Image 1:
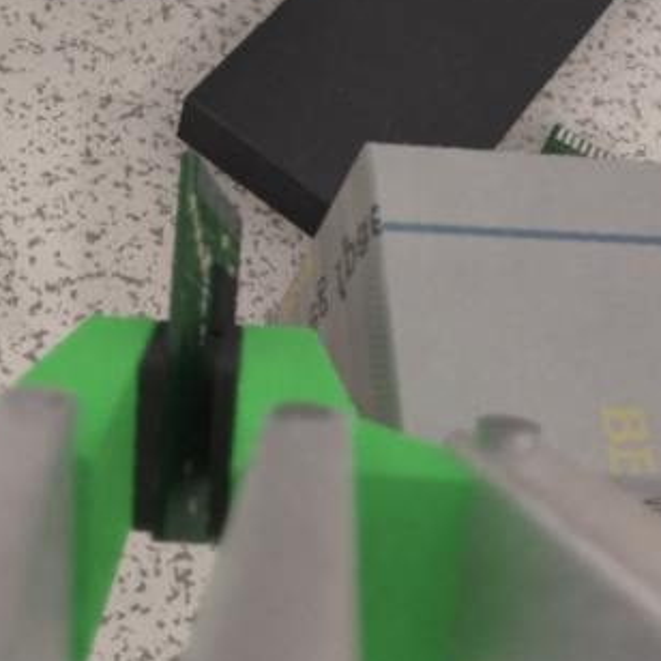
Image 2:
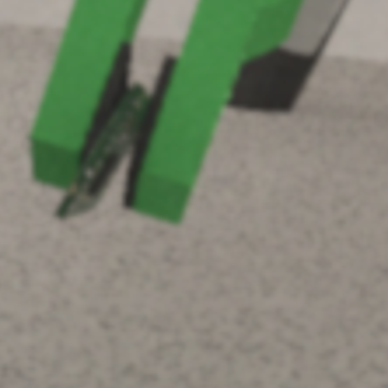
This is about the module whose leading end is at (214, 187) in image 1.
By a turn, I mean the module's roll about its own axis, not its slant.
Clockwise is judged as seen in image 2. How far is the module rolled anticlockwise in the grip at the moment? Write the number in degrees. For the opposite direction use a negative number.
-15
